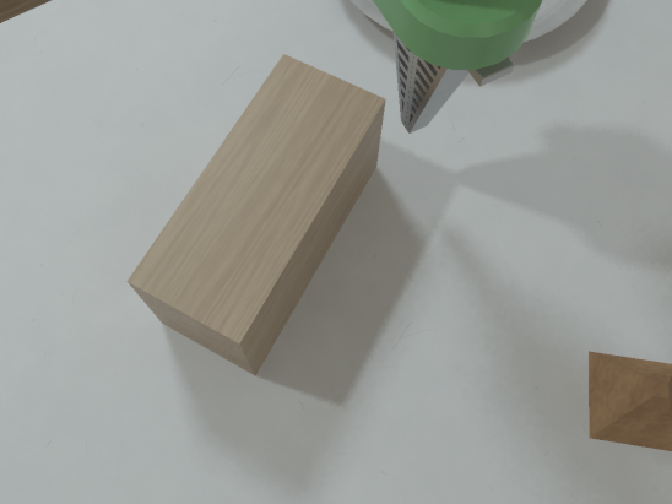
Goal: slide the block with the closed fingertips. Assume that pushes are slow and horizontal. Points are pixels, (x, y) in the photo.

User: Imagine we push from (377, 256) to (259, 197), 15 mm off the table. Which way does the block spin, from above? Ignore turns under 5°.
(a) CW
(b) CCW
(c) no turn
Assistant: b
